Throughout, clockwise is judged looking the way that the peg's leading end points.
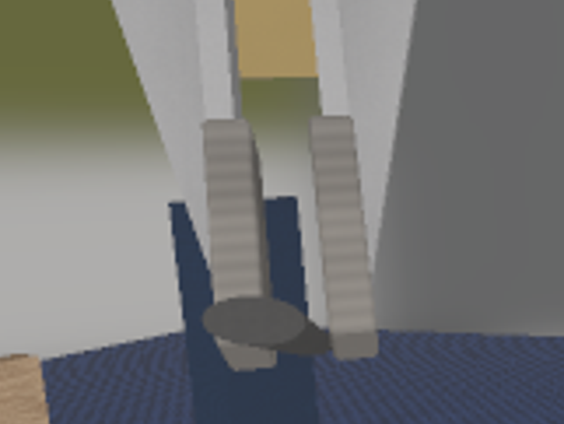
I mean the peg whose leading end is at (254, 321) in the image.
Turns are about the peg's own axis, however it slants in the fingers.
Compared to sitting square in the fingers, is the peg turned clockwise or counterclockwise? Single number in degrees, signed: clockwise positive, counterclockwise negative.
-8
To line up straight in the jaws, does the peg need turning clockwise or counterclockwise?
clockwise
